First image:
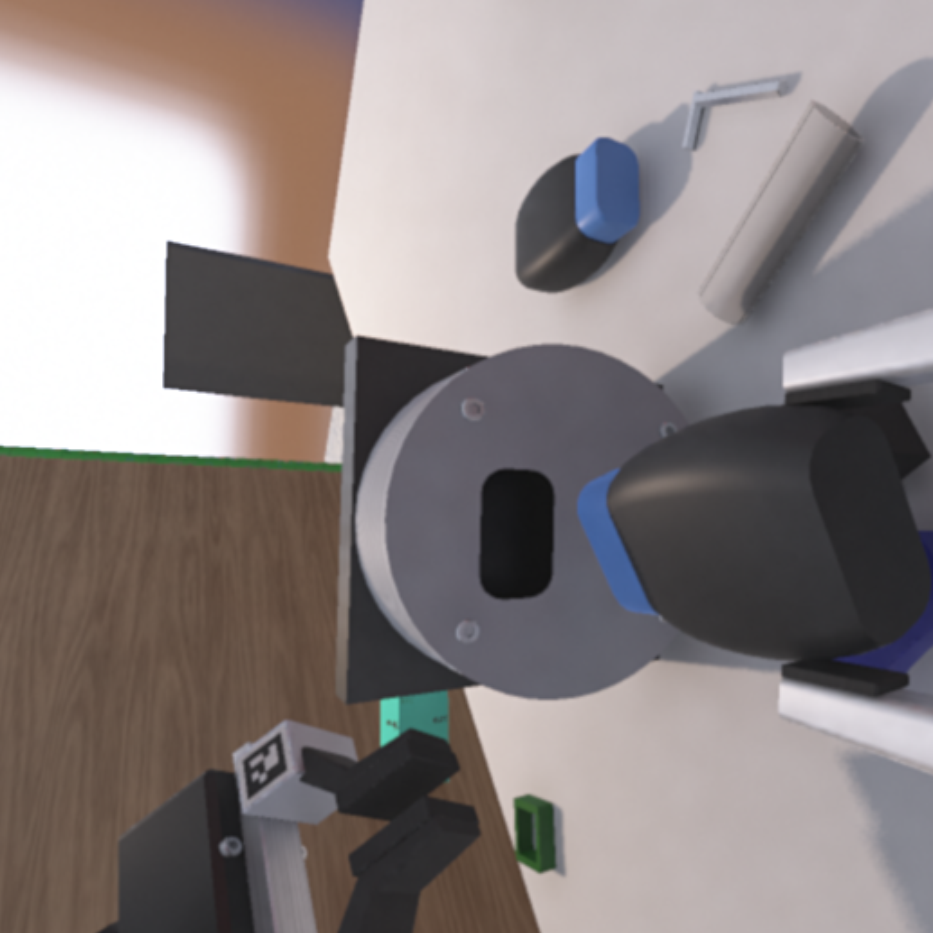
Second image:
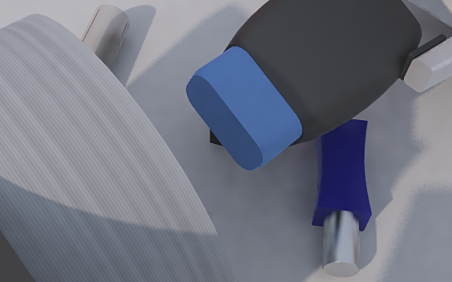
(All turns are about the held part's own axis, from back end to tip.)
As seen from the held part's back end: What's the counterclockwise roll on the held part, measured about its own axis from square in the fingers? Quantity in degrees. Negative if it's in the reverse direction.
26
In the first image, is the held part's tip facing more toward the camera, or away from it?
away
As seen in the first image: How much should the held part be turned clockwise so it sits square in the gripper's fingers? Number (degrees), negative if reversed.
26
